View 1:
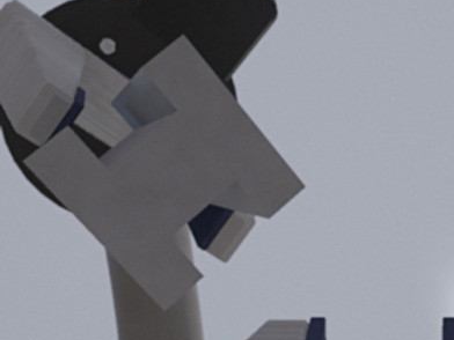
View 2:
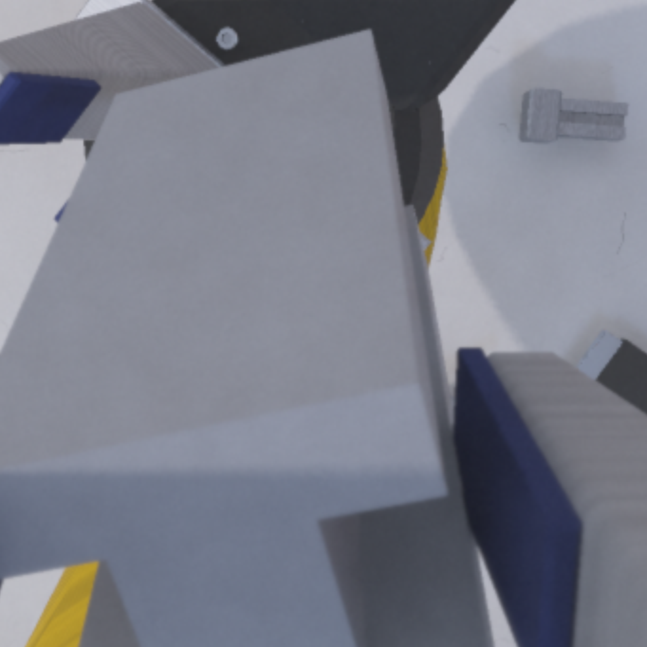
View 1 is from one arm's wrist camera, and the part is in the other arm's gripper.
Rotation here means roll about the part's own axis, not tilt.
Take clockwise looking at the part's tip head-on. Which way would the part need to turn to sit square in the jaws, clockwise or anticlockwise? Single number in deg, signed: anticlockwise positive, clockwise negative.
16

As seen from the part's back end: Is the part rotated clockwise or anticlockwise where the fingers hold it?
Anticlockwise
